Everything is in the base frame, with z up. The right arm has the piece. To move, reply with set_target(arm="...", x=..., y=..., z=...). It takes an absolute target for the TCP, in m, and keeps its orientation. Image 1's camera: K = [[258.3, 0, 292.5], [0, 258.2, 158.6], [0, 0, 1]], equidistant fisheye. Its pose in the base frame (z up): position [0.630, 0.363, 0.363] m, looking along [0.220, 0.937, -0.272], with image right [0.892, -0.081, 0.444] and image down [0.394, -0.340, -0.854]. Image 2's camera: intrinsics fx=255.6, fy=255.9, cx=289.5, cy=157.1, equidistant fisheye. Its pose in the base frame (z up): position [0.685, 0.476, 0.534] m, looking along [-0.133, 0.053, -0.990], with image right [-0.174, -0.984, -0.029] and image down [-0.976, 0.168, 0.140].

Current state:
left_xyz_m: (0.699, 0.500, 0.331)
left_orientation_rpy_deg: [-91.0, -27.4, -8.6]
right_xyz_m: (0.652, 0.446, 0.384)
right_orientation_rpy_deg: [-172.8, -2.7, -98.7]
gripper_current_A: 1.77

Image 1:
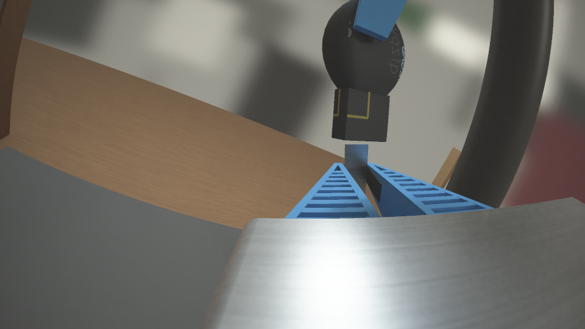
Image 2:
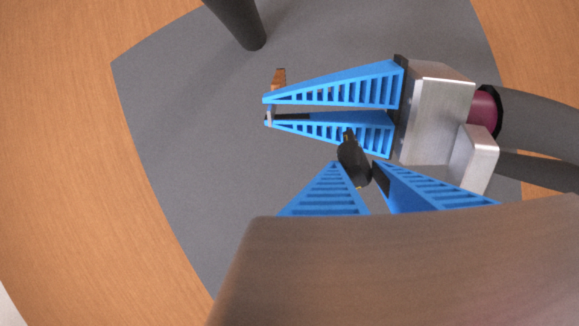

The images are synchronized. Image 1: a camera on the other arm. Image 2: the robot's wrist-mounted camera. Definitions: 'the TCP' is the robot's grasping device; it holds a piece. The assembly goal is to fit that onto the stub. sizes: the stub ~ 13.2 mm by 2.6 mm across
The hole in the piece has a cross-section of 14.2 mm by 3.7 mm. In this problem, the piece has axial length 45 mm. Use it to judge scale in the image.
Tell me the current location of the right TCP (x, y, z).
(0.652, 0.446, 0.384)
